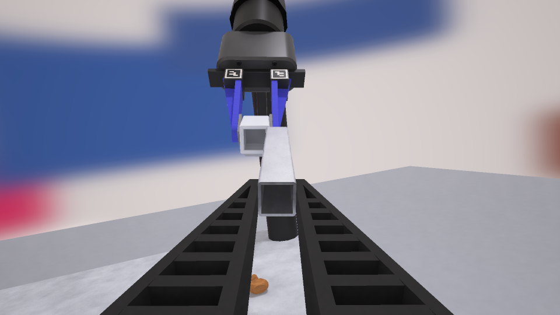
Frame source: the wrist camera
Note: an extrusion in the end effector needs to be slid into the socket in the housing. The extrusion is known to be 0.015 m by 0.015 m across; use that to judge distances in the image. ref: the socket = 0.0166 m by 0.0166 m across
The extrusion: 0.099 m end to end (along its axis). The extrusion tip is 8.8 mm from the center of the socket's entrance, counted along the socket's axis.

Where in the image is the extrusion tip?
(277, 137)

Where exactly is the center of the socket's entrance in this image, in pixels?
(254, 140)

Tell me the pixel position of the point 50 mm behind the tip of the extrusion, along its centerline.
(277, 159)

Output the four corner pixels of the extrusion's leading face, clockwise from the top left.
(266, 126), (287, 126), (287, 147), (266, 147)

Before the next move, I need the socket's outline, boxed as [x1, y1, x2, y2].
[243, 129, 265, 150]

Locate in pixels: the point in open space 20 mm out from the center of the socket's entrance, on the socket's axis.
(253, 148)

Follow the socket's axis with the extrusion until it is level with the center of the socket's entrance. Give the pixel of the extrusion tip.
(276, 133)

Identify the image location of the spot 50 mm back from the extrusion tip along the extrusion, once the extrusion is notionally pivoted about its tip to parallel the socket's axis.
(280, 161)

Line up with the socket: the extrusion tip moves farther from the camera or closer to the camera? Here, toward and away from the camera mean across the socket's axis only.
farther

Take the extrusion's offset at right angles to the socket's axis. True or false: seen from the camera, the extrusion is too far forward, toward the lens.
True

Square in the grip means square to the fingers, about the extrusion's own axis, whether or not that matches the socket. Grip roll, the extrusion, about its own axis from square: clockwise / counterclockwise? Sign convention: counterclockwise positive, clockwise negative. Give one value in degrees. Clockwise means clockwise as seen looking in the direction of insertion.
0

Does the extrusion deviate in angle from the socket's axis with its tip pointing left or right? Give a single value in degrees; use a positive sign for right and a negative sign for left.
2

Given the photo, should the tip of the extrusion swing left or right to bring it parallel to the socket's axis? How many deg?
left, 2°

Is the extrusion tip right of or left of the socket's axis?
right

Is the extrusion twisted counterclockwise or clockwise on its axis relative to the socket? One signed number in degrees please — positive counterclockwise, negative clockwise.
0

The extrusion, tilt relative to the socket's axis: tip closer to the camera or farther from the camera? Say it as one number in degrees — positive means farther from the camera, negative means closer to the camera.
1

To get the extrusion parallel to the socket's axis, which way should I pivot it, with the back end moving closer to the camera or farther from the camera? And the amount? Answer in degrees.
farther, 1°

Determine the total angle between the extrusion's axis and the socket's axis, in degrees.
3°
